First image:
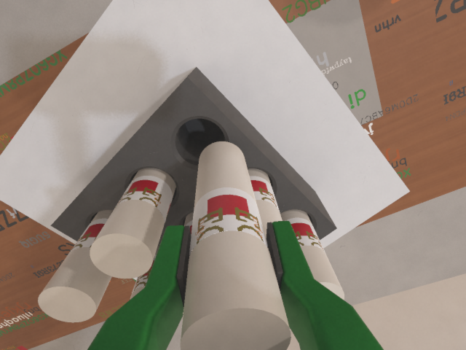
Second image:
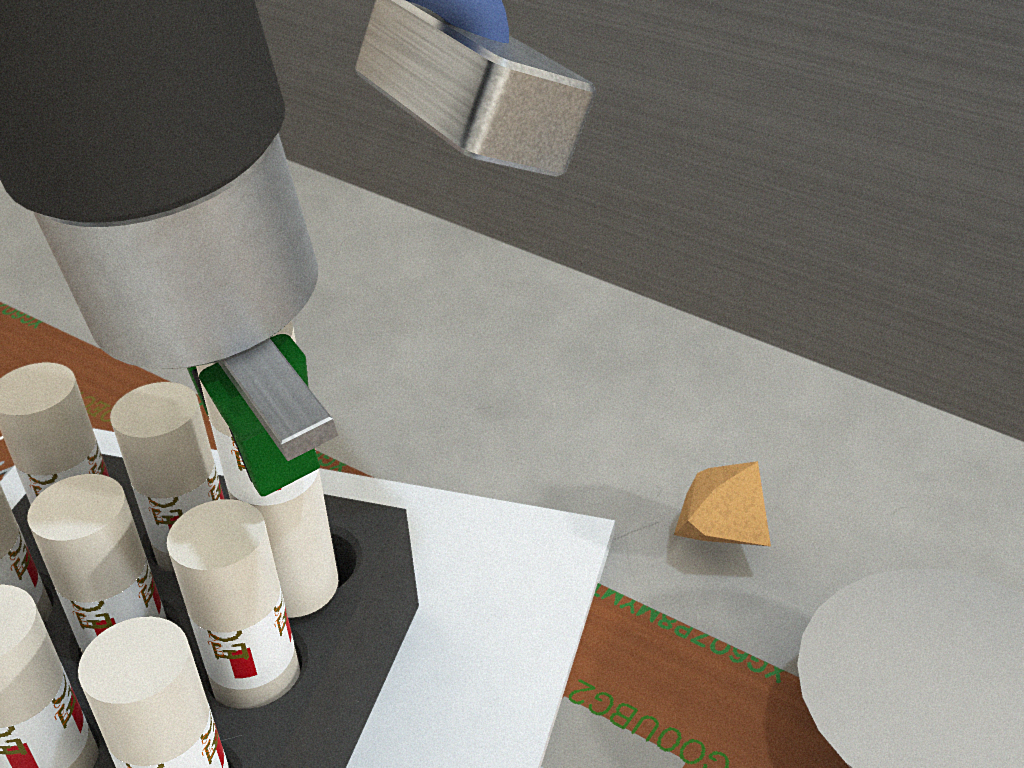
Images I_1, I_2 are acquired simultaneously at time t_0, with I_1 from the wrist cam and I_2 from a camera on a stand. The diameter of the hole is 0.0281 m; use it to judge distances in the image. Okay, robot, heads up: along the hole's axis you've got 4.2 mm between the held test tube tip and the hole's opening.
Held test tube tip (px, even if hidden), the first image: [221, 162]
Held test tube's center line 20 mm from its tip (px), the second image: [287, 541]
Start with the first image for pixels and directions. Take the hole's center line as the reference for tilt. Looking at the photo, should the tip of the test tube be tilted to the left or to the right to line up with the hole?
To the right.
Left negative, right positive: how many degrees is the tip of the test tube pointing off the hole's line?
-2°
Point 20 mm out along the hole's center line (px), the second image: [301, 514]
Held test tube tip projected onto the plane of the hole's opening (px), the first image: [222, 159]
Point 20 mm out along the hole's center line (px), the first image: [197, 159]
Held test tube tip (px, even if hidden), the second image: [296, 586]
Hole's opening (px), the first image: [200, 144]
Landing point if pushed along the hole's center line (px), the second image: [298, 595]
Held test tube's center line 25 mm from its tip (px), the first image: [223, 184]
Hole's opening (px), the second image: [311, 559]
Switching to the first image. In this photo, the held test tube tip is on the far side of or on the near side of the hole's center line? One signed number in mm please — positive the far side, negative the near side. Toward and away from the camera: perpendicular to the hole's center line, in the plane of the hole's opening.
7.3
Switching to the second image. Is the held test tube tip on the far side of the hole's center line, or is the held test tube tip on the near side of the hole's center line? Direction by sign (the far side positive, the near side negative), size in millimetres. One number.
-13.5
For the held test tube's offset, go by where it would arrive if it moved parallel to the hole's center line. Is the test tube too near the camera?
Yes
